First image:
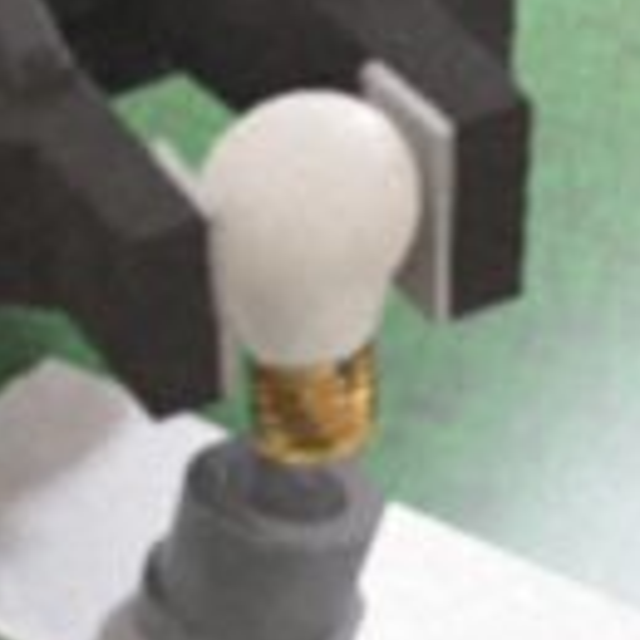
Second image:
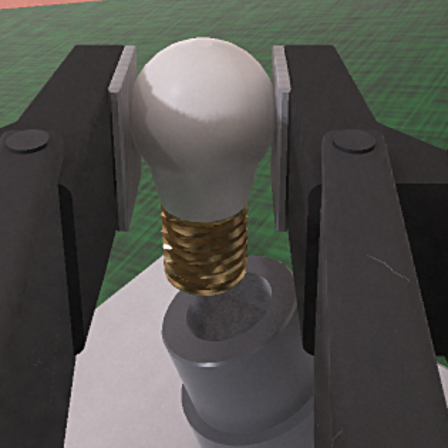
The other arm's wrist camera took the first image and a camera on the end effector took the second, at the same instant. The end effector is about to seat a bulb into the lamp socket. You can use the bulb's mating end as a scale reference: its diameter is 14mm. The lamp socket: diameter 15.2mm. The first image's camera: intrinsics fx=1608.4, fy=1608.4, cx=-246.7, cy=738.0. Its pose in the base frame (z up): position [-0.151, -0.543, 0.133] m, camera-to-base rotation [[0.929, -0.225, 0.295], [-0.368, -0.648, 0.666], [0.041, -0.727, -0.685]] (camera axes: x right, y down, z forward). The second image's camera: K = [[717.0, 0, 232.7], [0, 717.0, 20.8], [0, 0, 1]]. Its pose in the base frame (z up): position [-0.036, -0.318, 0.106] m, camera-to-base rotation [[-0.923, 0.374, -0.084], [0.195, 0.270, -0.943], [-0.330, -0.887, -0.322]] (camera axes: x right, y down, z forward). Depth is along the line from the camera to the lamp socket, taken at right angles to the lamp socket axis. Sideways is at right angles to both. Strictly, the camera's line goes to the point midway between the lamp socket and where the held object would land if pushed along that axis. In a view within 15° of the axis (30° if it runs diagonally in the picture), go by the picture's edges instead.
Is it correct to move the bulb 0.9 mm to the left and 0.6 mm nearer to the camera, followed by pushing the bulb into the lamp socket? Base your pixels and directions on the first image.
Not yet. Tilt the bulb's back end 16 degrees to the right and 11 degrees further from the camera, pivoting on its lower end. Then make that move, and push it straight in.
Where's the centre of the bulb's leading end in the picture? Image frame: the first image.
(313, 427)
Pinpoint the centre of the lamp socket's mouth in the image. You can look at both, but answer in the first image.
(285, 486)
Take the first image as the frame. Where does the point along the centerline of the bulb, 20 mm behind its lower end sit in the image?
(305, 281)
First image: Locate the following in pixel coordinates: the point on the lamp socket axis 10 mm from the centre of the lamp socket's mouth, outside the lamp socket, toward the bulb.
(308, 414)
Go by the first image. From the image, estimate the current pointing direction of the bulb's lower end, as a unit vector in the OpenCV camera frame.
[0.29, 0.65, 0.70]
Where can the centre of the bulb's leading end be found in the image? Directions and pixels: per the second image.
(205, 269)
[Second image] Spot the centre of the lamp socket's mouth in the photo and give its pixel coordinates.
(228, 304)
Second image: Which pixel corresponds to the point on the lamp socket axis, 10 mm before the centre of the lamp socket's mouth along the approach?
(208, 258)
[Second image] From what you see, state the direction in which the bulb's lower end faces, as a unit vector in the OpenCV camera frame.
[0.00, 0.94, 0.33]
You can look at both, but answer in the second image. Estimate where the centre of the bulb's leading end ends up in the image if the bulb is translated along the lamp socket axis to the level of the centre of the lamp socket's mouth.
(222, 306)
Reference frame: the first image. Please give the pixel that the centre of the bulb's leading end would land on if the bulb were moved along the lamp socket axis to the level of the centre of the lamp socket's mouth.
(294, 486)
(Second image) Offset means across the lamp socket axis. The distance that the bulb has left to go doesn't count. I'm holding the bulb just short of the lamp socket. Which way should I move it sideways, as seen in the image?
Right.
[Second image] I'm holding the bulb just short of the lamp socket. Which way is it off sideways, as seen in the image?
Left.
